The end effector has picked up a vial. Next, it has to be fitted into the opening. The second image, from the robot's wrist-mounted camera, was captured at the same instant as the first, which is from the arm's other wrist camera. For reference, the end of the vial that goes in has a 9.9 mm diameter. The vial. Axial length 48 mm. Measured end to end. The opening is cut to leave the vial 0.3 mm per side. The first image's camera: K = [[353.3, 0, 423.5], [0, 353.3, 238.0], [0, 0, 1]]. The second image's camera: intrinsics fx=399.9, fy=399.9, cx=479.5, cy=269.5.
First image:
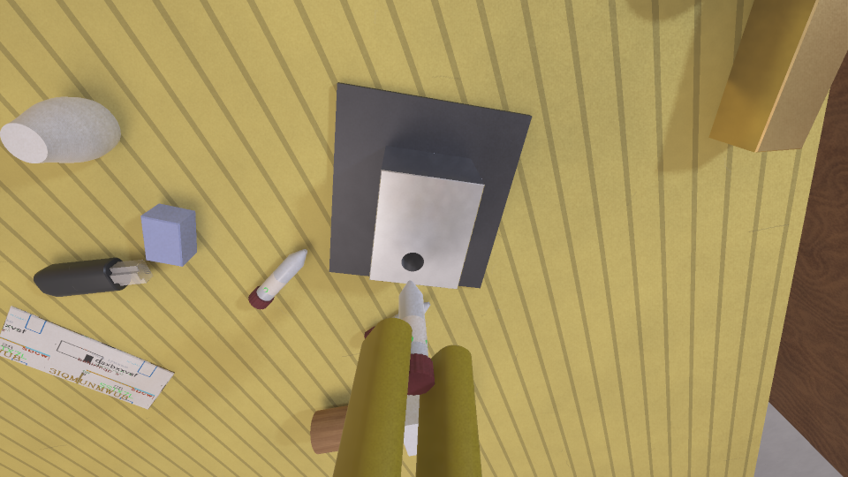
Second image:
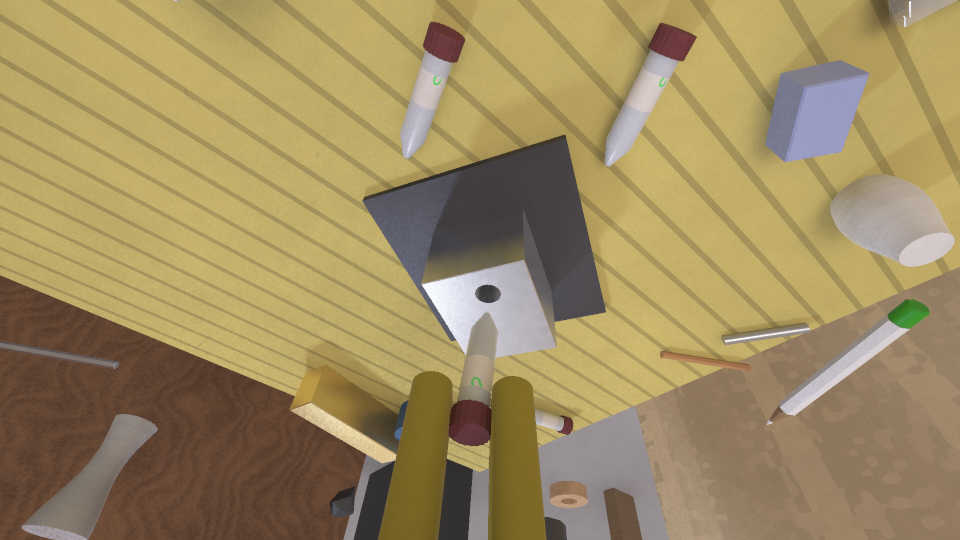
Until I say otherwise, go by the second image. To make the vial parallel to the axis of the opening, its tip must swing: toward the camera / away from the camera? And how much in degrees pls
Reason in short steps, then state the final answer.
If it were straight, the vial would be seen about 48° from end-on
It's seen about 45° from end-on
Its back end leans 48 - 45 = 3° toward the camera, so its tip points away from the camera
So: 3 deg toward
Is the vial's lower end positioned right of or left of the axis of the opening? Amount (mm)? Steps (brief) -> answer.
Tip at (487, 314), opening at (487, 294)
Gap along the axis ≈ 13.1 mm
Pushed straight in, it lands at (488, 290)
Its miss has a component of 0.5 px right
Scale that way ≈ 2.5 px/mm
Offset = 0.5 / 2.5 = 0.2 mm
So: 0.2 mm right
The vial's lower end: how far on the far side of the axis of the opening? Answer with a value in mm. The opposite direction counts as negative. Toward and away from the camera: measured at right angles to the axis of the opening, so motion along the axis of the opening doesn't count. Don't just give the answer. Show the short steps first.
The second image: tip at (487, 314), opening at (487, 294)
The first image: tip at (410, 282), opening at (412, 262)
Let g be the gap along the axis, d the offset away from the second image's camera, and s the offset to the right in the second image
s ≈ 0.2 mm
In the second image it looks 7.7 mm out along the axis: 0.71 g + 0.71 d = 7.7
In the first image it looks 8.7 mm out along the axis: 0.55 g - 0.71 d - 0.44 s = 8.7
Solving: g = 13.1 mm, d = -2.2 mm
So: -2.2
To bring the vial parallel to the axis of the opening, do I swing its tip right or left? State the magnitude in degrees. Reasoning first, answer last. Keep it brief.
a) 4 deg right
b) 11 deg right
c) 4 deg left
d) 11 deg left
Tip at (487, 314)
30 mm back along its center line: (476, 381)
If it were straight, that would be at (482, 385)
The difference has a component of 6.3 px left
At about 3.17 px/mm, that's 6.3 / 3.17 = 2.0 mm
Its back end leans asin(2.0 / 30) = 4° that way, so its tip points right
So: c
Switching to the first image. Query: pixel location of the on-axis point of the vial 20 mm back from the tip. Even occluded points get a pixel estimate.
(411, 317)
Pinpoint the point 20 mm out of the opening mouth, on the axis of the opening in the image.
(413, 289)
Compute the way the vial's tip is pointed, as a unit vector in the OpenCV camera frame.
[-0.07, -0.57, 0.82]
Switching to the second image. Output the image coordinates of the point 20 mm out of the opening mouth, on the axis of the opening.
(485, 332)
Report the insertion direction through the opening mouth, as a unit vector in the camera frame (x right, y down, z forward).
[0.06, -0.66, 0.75]
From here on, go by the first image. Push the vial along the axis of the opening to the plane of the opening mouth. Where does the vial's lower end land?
(409, 265)
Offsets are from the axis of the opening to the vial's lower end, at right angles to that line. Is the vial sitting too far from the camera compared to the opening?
Yes
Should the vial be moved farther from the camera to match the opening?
No
